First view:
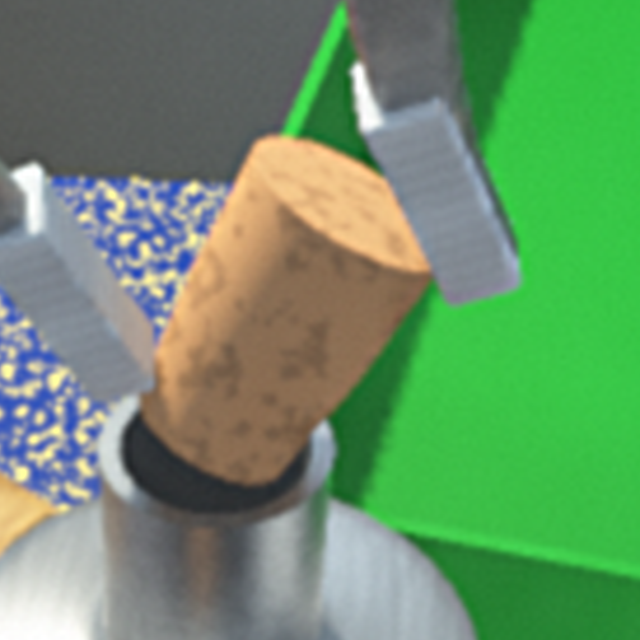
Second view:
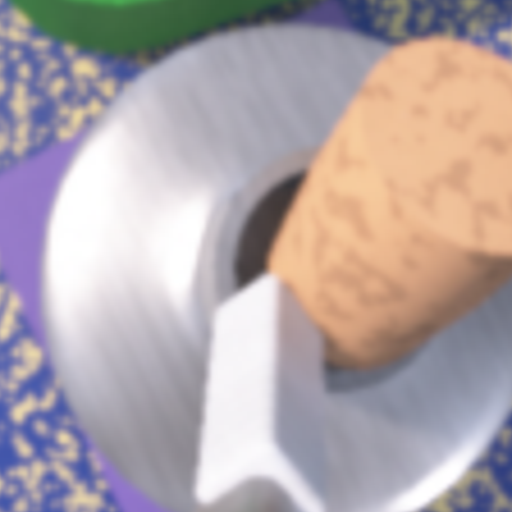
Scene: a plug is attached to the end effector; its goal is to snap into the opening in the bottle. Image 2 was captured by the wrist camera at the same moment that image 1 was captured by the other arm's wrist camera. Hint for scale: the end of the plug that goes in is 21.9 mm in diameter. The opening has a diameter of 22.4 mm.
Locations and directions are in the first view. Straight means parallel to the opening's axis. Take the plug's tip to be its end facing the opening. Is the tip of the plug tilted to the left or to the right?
The tip is tilted to the left.
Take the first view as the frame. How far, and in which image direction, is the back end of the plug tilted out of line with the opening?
27.5° to the right
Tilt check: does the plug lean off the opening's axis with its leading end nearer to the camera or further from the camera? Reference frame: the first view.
Nearer
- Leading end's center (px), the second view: [348, 287]
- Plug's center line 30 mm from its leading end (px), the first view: [347, 208]
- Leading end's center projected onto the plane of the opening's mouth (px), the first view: [209, 460]
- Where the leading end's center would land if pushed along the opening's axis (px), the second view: [341, 288]
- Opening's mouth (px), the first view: [215, 446]
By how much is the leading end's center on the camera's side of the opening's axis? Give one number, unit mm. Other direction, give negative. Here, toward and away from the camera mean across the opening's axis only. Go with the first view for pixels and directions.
+2.4
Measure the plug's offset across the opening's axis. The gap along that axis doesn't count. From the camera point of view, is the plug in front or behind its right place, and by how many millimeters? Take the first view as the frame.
In front, 2.4 mm
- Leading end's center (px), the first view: [210, 429]
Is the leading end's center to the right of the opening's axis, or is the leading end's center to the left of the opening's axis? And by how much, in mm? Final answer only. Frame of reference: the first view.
Left, 0.6 mm
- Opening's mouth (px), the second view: [333, 266]
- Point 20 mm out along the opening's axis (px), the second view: [362, 261]
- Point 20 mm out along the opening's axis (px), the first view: [218, 308]
